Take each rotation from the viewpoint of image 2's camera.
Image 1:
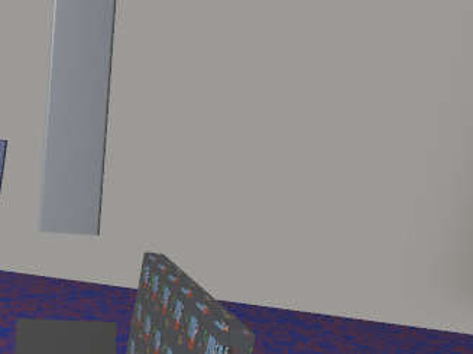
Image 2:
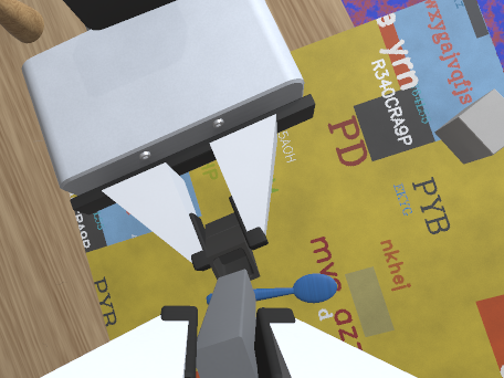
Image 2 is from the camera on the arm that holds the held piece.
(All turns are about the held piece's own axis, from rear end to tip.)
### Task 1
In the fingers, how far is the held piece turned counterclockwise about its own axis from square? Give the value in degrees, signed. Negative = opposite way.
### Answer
21
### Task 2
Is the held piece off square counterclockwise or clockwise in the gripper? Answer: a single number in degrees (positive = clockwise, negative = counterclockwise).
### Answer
-21
